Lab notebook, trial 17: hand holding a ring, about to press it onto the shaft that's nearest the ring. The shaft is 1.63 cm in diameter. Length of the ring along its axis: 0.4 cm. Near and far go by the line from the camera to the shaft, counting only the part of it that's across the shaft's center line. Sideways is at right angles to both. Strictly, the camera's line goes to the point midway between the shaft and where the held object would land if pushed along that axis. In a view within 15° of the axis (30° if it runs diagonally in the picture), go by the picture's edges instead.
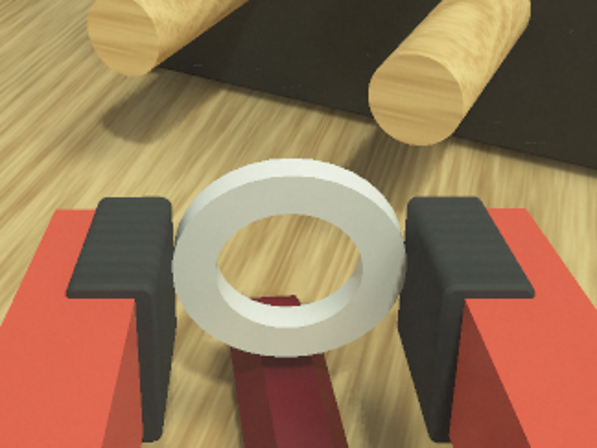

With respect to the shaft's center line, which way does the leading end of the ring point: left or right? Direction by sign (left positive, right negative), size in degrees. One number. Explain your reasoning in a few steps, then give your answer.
Leading end at [287, 253]
10 mm back along its center line: [290, 305]
If it were straight, that would be at [252, 296]
The difference has a component of 35.0 px right
At about 8.31 px/mm, that's 35.0 / 8.31 = 4.2 mm
Its rear end leans asin(4.2 / 10) = 25° that way, so its leading end points left
Answer: 25
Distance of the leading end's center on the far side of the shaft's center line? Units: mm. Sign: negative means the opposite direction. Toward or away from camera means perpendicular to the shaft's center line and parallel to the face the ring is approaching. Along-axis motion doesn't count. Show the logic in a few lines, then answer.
Leading end at [287, 253], shaft at [414, 101]
Gap along the axis ≈ 47.7 mm
Pushed straight on, it lands at [410, 103]
Its miss has a component of 4.5 px farther from the camera
Scale that way ≈ 5.35 px/mm
Offset = 4.5 / 5.35 = 0.8 mm
Answer: 0.8
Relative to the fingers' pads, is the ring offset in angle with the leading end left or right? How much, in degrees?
0 deg
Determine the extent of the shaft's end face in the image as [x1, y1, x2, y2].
[368, 54, 463, 145]
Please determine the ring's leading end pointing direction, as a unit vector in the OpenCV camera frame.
[0.02, -0.61, 0.79]
